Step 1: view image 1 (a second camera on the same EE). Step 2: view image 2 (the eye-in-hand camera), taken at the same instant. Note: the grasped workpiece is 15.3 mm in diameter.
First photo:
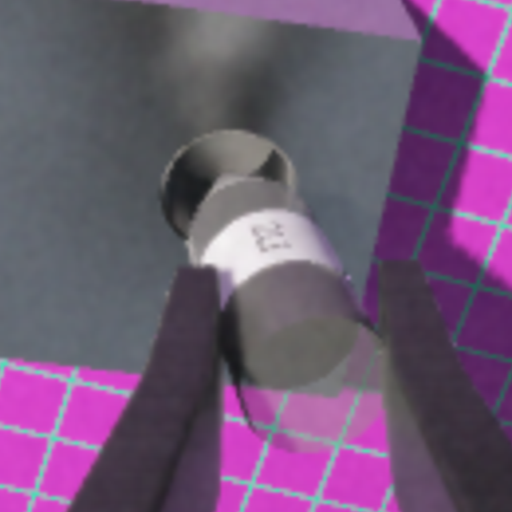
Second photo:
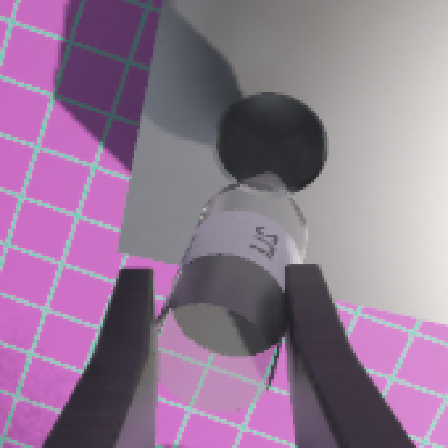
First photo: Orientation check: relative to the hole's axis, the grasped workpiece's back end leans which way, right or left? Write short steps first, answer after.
Tip at (229, 185)
30 mm back along its center line: (284, 311)
If it were straight, that would be at (247, 318)
The difference has a component of 36.9 px right
At about 9.45 px/mm, that's 36.9 / 9.45 = 3.9 mm
Its back end leans asin(3.9 / 30) = 7° that way, so its tip points left
Answer: Right
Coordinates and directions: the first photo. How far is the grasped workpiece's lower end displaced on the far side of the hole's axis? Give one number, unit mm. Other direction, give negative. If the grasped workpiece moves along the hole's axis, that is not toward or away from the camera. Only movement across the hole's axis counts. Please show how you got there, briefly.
The first photo: tip at (229, 185), hole at (229, 193)
The second photo: tip at (269, 183), hole at (269, 145)
Let g be the gap along the axis, d the offset away from the first photo's camera, and s the offset to the right in the first photo
s ≈ 0.2 mm
In the first photo it looks -0.9 mm out along the axis: 0.47 g + 0.88 d = -0.9
In the second photo it looks 5.7 mm out along the axis: 0.44 g - 0.89 d + 0.14 s = 5.7
Solving: g = 5.2 mm, d = -3.8 mm
Answer: -3.8
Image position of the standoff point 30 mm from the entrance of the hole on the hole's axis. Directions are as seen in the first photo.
(246, 322)
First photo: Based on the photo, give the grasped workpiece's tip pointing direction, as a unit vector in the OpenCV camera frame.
[-0.17, -0.30, 0.94]
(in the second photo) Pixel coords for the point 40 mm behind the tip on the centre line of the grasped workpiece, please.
(216, 340)
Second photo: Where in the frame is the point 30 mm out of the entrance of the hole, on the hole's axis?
(262, 246)
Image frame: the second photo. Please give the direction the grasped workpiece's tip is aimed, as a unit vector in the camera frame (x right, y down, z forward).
[0.26, -0.35, 0.90]
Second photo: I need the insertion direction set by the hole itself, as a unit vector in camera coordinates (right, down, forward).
[0.14, -0.34, 0.93]
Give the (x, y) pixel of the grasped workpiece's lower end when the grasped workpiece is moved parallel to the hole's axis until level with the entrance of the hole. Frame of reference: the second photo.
(270, 168)
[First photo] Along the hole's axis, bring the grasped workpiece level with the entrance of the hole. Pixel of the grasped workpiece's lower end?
(227, 167)
